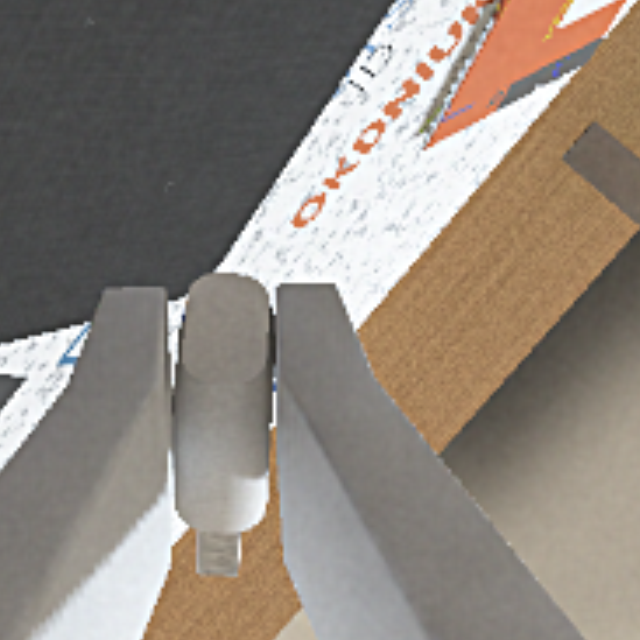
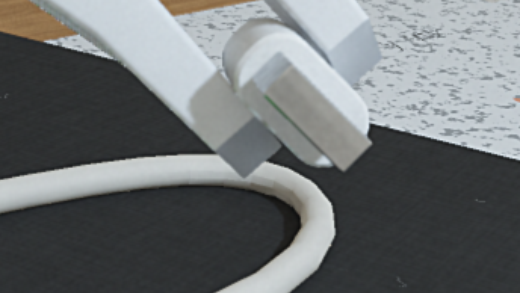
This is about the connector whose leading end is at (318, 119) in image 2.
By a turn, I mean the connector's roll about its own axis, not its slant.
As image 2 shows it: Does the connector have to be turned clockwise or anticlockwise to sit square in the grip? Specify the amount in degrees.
5° clockwise
